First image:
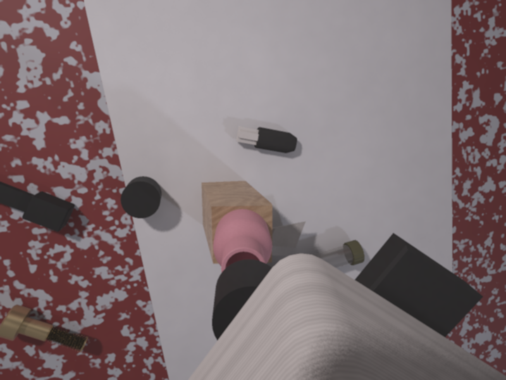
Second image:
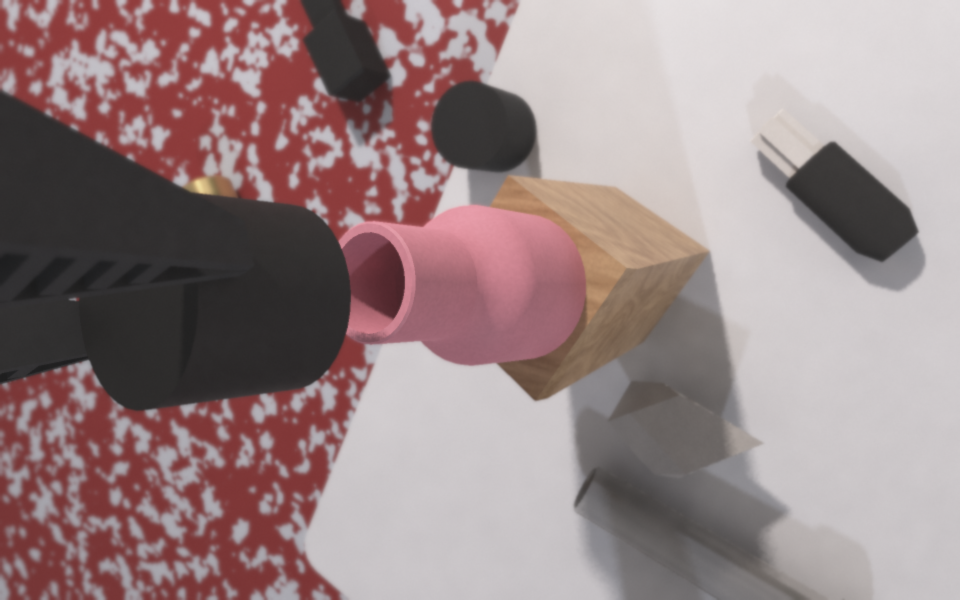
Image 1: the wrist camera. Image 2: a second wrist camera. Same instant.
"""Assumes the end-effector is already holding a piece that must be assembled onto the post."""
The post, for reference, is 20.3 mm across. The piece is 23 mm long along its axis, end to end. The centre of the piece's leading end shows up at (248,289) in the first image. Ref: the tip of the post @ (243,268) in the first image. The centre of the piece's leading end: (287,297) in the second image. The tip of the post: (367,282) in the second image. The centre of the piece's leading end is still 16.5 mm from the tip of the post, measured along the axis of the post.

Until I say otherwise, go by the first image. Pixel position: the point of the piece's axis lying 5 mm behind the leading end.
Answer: (249,296)

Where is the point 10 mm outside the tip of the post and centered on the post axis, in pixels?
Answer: (244,278)

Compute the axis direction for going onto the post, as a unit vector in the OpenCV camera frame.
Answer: [-0.04, -0.20, 0.98]

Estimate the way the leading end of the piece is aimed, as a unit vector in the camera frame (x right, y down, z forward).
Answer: [-0.05, -0.21, 0.98]

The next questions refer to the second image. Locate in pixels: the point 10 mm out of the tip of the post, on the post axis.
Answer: (320,281)

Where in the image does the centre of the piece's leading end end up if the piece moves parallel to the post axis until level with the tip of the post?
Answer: (368,297)

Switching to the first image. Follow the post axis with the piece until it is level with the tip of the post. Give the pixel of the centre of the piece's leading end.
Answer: (247,272)

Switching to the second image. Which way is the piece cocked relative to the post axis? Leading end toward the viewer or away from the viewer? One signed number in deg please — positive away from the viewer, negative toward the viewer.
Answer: 0

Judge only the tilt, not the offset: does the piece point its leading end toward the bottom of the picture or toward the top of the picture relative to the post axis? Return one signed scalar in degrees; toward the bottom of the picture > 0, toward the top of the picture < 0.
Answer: 0

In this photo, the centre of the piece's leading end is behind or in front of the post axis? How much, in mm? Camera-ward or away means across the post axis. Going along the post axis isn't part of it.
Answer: 0 mm

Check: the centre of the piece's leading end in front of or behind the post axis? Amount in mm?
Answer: 0 mm

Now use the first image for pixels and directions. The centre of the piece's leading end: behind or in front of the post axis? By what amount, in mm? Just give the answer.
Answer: behind, 2 mm

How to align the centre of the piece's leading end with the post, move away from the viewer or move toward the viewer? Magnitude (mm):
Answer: toward, 2 mm
